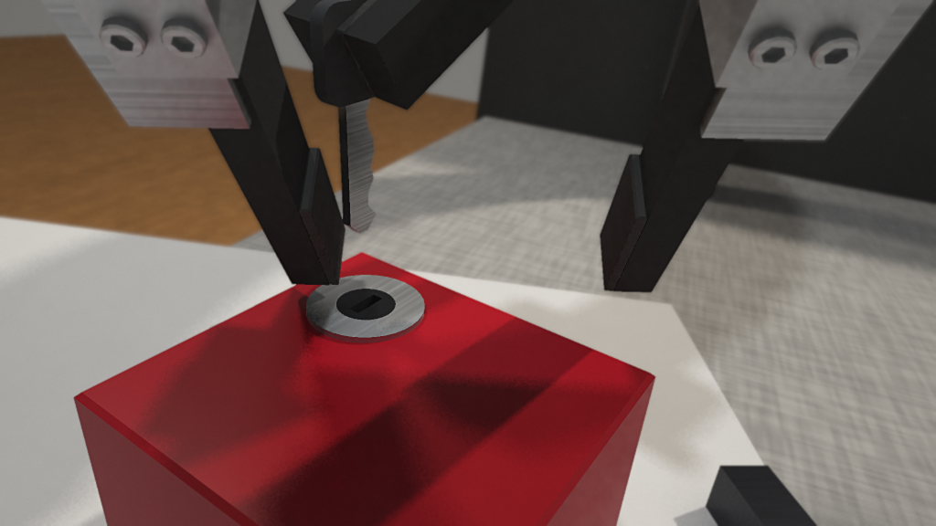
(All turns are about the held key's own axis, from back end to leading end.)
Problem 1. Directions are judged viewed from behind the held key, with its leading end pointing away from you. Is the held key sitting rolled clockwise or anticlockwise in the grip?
Anticlockwise
